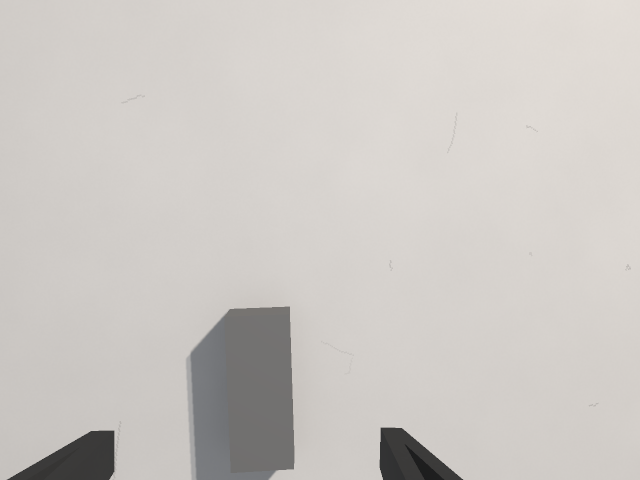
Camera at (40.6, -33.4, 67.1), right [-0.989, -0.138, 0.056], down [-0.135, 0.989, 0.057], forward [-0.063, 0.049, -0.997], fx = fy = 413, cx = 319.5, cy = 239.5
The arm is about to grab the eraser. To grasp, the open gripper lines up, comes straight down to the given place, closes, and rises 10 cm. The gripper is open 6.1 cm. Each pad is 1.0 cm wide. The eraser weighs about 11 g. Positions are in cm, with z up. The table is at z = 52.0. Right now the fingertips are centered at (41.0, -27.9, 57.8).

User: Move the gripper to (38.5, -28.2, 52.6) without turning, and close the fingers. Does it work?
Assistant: No
